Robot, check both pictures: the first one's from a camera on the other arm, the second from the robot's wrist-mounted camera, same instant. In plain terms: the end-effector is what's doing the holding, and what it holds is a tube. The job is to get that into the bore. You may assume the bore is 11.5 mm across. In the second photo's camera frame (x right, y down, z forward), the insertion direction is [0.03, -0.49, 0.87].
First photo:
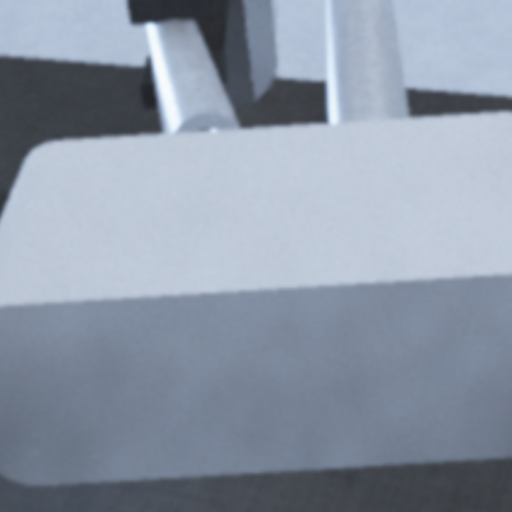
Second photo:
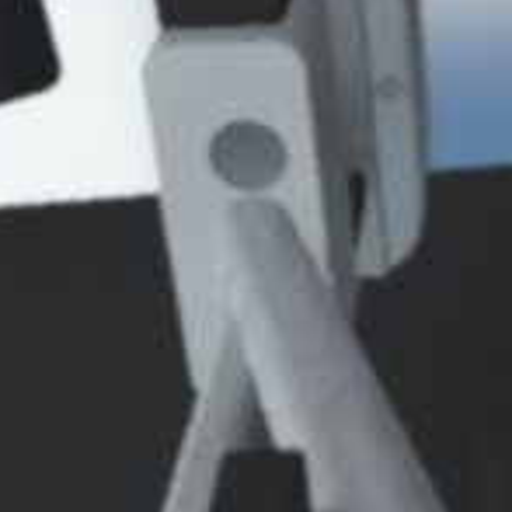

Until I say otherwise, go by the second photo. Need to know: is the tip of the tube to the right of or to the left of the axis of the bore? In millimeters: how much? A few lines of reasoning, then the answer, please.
Tip at [253, 236], bore at [248, 156]
Gap along the axis ≈ 22.9 mm
Pushed straight in, it lands at [276, 157]
Its miss has a component of 27.0 px to the right
Scale that way ≈ 7.08 px/mm
Offset = 27.0 / 7.08 = 3.8 mm
Answer: 3.8 mm right
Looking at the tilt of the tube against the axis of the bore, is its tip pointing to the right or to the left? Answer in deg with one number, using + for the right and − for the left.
-11
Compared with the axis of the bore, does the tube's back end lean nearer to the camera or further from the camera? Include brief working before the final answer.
Tip at [253, 236]
50 mm back along its center line: [311, 375]
If it were straight, that would be at [183, 475]
The difference has a component of 114.0 px nearer to the camera
At about 7.96 px/mm, that's 114.0 / 7.96 = 14.3 mm
Its back end leans asin(14.3 / 50) = 17° that way, so its tip points further from the camera
Answer: nearer
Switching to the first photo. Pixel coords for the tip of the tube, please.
[207, 151]
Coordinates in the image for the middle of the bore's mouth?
[183, 228]
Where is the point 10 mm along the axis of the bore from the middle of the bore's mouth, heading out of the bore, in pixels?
[192, 181]
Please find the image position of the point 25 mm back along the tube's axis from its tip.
[195, 109]
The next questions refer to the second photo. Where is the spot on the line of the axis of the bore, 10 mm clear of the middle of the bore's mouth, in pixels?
[237, 189]
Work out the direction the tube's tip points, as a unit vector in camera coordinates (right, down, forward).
[-0.24, -0.28, 0.93]
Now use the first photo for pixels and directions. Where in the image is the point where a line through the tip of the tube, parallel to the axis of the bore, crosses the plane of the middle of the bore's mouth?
[190, 255]
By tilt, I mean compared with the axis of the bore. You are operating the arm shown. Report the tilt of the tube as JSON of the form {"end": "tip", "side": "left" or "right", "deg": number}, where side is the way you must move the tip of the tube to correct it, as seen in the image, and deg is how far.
{"end": "tip", "side": "left", "deg": 7}
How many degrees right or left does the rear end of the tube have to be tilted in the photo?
7° right.
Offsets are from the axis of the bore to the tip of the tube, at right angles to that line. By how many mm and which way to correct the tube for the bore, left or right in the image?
1.3 mm left
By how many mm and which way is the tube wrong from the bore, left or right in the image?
1.3 mm right
